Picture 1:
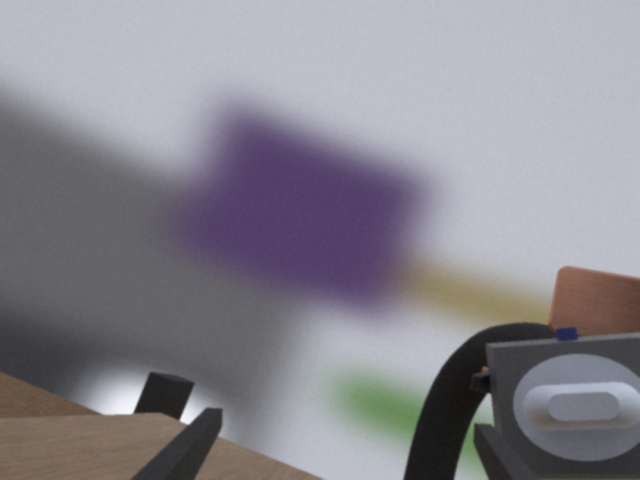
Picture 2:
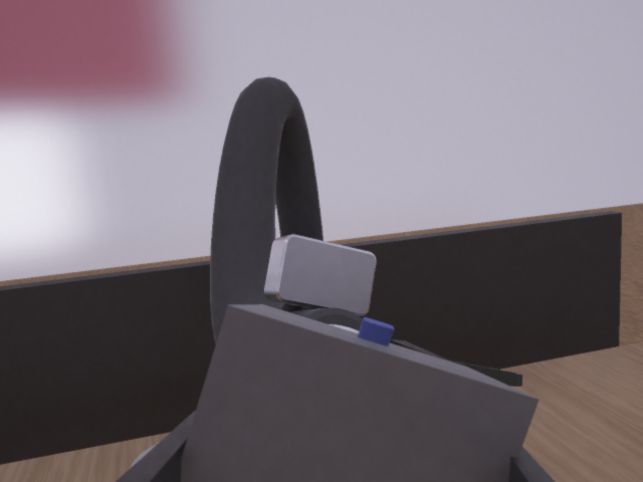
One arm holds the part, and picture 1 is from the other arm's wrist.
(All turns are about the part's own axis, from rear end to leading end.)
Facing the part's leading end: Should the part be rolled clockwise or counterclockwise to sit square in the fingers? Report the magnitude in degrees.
15° clockwise
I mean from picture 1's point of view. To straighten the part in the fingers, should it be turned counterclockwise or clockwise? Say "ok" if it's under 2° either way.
Clockwise
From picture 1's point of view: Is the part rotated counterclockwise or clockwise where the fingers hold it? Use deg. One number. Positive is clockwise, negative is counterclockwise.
-15
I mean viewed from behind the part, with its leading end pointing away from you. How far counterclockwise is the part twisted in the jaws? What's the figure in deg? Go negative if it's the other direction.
-15
